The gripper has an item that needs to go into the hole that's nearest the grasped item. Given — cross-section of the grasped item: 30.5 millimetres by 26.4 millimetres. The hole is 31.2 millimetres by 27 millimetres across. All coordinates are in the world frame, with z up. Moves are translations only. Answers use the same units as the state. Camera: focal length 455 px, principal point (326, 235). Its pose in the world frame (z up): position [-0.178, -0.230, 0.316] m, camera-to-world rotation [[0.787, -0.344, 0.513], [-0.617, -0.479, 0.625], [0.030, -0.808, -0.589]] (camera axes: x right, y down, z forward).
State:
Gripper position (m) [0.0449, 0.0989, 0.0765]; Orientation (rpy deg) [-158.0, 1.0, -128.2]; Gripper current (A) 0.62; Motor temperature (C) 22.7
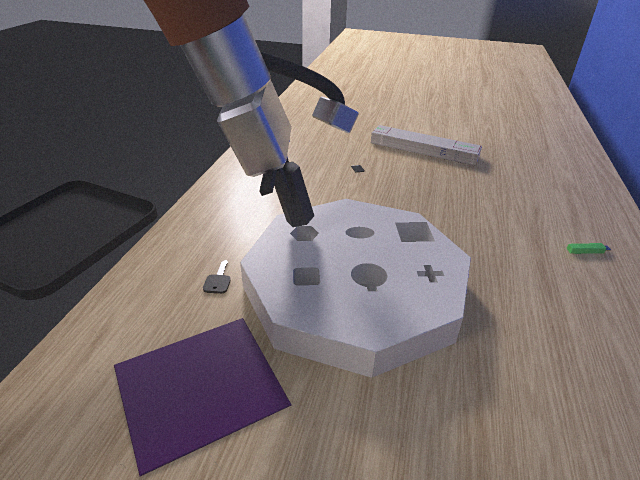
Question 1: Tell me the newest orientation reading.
[-158.0, 1.0, -128.2]
